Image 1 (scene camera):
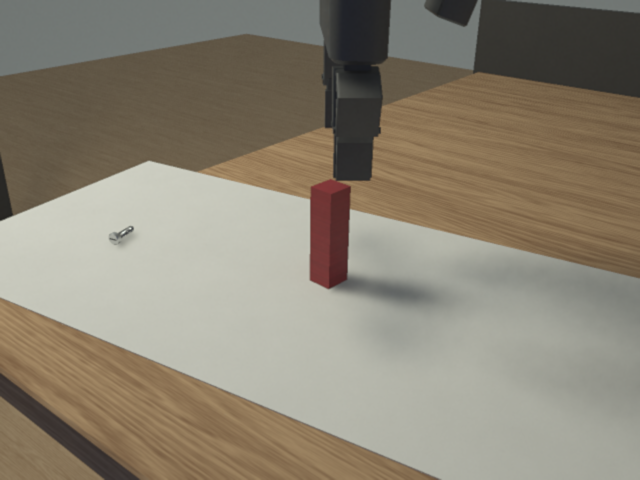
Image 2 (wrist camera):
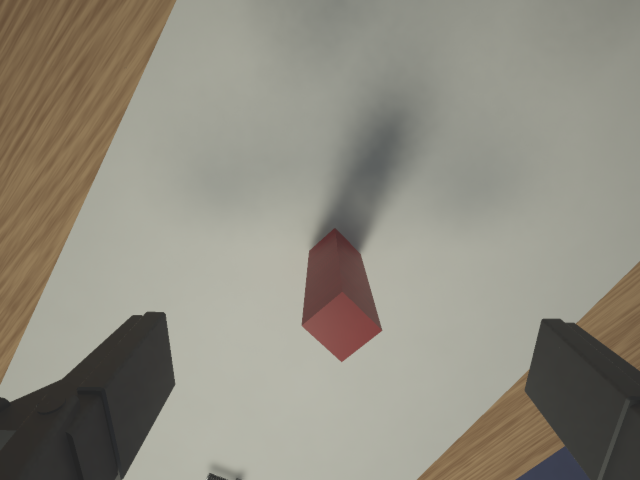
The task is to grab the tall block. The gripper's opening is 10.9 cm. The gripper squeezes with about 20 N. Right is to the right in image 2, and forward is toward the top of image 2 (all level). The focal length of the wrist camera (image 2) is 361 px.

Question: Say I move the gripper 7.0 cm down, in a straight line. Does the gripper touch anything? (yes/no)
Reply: no

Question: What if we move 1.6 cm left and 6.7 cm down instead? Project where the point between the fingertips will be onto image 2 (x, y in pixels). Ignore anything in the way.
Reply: (306, 266)

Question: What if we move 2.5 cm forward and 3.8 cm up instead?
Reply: (371, 364)
